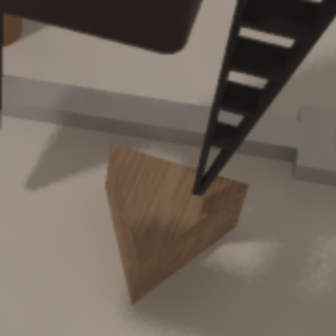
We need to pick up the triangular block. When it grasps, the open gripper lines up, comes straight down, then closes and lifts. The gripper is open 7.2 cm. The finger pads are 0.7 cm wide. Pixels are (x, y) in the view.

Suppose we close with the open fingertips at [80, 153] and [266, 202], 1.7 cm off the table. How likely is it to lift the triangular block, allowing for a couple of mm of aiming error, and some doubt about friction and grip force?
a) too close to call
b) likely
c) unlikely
b
